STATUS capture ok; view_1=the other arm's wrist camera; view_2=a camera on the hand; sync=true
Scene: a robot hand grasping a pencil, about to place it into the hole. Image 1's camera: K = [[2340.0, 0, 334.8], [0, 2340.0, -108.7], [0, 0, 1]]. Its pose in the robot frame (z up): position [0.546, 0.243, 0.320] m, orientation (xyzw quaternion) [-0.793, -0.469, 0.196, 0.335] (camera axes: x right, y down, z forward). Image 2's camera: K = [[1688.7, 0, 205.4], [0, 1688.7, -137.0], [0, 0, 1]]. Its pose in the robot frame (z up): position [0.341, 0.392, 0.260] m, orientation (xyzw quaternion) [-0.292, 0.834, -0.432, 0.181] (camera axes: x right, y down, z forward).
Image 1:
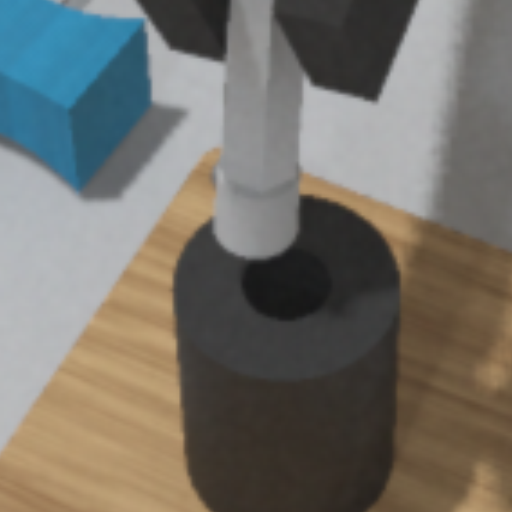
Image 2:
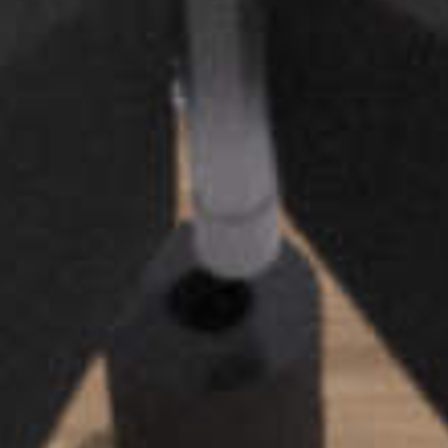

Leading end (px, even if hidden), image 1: [255, 234]
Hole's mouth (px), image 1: [286, 283]
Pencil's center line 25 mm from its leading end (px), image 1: [265, 46]
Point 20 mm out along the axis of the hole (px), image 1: [284, 156]
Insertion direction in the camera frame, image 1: [0.00, 0.72, 0.70]
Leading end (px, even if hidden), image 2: [238, 249]
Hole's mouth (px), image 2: [209, 299]
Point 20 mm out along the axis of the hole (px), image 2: [199, 155]
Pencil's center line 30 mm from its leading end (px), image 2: [219, 39]
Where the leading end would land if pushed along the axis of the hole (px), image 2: [240, 296]
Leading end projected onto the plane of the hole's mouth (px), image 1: [256, 276]
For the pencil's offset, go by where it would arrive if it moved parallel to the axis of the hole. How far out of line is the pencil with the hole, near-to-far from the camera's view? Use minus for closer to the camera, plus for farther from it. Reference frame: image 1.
+1 mm
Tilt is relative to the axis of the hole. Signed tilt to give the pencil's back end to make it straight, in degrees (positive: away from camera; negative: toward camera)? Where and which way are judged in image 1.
-5.5°
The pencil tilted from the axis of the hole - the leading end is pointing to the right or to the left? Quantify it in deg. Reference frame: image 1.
Left, 3.5 degrees
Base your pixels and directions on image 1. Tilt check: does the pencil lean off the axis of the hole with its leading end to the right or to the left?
Left
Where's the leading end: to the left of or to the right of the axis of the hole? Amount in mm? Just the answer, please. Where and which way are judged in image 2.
Right, 3 mm
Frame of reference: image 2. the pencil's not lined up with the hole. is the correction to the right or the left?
to the left
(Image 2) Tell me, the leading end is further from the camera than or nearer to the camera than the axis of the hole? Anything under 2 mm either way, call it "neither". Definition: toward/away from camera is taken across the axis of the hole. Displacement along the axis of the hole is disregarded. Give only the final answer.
neither
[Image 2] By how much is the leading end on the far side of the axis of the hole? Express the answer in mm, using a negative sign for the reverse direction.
0
